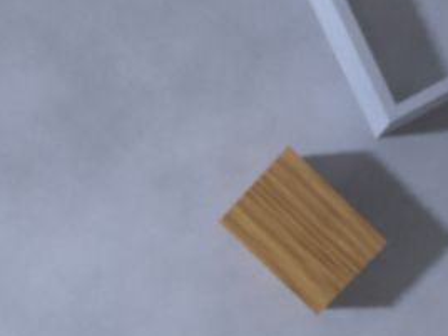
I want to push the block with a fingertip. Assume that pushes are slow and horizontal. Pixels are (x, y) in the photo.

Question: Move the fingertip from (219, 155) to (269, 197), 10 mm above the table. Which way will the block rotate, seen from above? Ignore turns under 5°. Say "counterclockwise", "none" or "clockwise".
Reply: none
